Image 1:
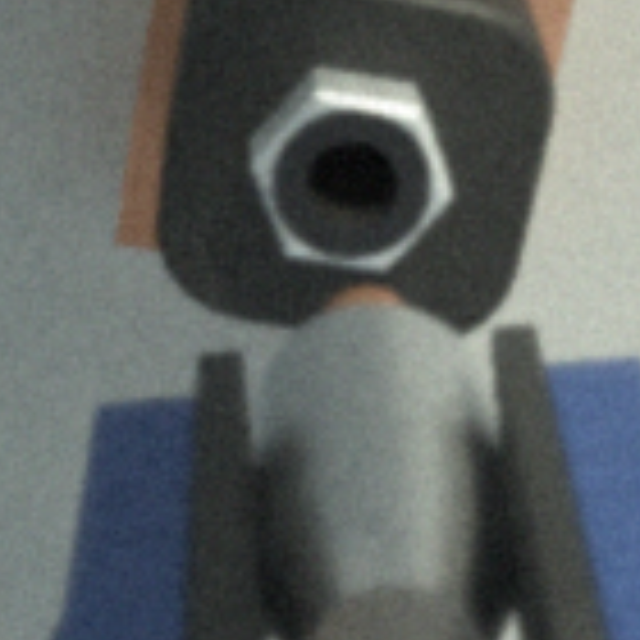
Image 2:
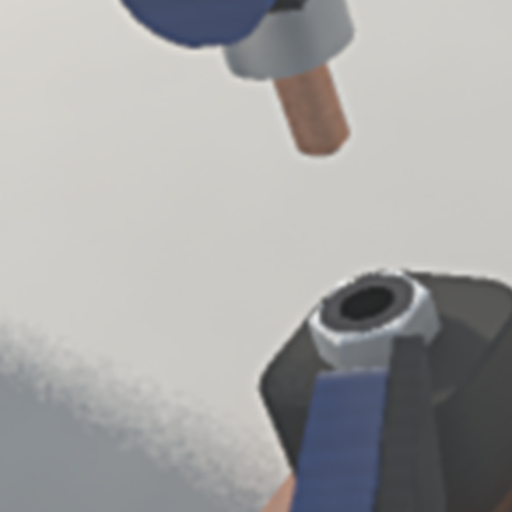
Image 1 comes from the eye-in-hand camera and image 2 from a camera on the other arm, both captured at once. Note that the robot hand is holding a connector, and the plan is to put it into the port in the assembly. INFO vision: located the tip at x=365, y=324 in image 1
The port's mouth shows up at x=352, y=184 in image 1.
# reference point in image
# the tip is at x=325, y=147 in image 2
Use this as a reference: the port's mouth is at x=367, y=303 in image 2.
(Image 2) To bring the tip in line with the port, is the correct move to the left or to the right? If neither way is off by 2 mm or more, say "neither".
neither

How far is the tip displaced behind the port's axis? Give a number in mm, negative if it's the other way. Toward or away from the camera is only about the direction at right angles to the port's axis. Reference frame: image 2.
-1

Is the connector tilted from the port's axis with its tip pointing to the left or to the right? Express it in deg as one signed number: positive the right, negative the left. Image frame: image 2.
0

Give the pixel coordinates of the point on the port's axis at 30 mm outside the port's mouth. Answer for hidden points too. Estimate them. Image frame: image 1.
x=370, y=390

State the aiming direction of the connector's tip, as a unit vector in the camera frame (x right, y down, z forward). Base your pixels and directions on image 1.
[-0.08, -0.44, 0.89]

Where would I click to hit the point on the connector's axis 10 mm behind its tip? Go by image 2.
x=294, y=55

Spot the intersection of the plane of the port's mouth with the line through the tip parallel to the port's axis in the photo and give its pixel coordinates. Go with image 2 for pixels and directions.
x=379, y=302

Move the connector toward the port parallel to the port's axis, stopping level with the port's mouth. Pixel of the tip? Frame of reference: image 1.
x=354, y=203

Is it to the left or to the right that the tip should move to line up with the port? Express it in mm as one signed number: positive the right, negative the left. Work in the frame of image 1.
0

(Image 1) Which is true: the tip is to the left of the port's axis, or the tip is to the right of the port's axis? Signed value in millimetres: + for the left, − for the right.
0
